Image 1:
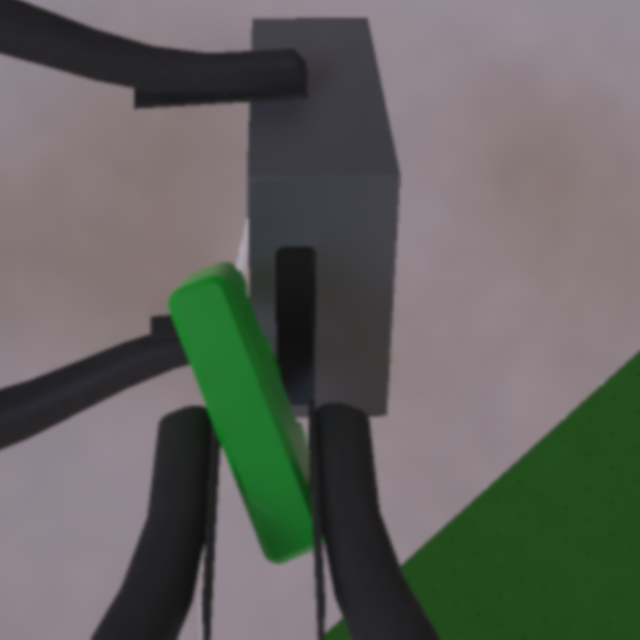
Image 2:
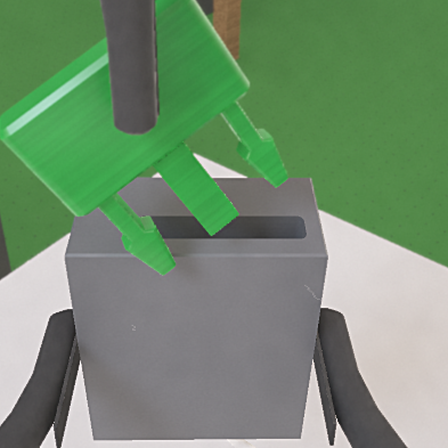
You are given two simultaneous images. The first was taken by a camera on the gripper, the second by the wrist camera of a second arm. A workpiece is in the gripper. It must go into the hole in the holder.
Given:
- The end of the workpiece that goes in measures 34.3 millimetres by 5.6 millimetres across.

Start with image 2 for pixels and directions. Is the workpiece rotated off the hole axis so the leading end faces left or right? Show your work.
Leading end at [221, 219]
30 mm back along its center line: [134, 111]
If it were straight, that would be at [224, 87]
The difference has a component of 90.2 px left
At about 5.81 px/mm, that's 90.2 / 5.81 = 15.5 mm
Its back end leans asin(15.5 / 30) = 31° that way, so its leading end points right
So: Right
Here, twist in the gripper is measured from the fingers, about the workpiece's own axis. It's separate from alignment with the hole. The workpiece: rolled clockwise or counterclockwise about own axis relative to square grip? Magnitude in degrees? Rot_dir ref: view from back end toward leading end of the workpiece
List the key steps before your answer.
Across its leading end, its midline runs from [158, 268] to [283, 171]
Square in the fingers, that would run from [155, 248] to [291, 187]
So it's rolled about 21° counterclockwise
So: Counterclockwise, 21°
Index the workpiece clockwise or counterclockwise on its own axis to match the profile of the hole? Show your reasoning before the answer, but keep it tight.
Across its leading end, its midline runs from [158, 268] to [283, 171]
Matched to the hole, that would run from [155, 248] to [291, 188]
So it's rolled about 22° counterclockwise
So: Clockwise
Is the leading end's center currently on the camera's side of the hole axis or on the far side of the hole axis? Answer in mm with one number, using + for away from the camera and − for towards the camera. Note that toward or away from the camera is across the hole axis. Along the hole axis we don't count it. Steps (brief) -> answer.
Image 2: leading end at [221, 219], hole at [221, 227]
Image 1: leading end at [258, 360], hole at [295, 329]
Let g be the gap along the axis, d the offset away from image 2's camera, and s the offset to the right in image 2
s ≈ 0.0 mm
In image 2 it looks 1.5 mm out along the axis: 0.73 g + 0.68 d = 1.5
In image 1 it looks -6.5 mm across the axis (right is positive): 1.0 d - 0.07 s = -6.5
Solving: g = 8.1 mm, d = -6.5 mm
So: -6.5
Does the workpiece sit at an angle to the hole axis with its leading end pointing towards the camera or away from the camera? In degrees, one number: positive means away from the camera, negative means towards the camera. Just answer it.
3
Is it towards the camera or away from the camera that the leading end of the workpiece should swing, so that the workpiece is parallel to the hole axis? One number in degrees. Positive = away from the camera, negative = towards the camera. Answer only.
-3
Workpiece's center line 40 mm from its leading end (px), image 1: [246, 415]
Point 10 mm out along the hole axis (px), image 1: [297, 368]
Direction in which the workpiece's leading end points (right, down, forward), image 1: [-0.02, 0.09, 1.00]
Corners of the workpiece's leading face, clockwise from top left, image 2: [155, 259], [277, 165], [289, 177], [162, 276]
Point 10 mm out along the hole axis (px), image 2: [222, 190]
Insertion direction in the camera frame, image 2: [-0.02, 0.84, 0.54]
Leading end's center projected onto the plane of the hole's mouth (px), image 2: [220, 249]
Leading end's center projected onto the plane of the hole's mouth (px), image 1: [259, 328]
